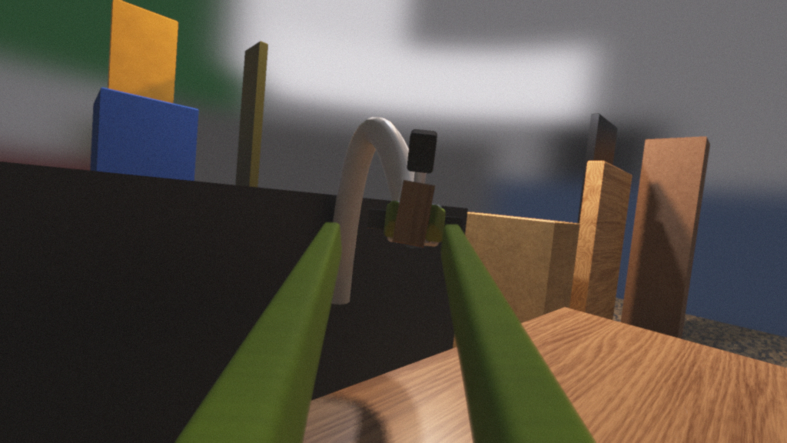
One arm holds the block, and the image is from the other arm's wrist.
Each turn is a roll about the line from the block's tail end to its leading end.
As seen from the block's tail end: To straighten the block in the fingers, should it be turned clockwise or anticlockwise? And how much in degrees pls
clockwise, 5°
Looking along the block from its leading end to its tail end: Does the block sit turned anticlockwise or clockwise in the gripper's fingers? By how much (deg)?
clockwise, 5°
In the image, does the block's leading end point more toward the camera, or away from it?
toward
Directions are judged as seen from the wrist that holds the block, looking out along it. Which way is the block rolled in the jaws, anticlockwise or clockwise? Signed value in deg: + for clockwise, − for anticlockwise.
-5
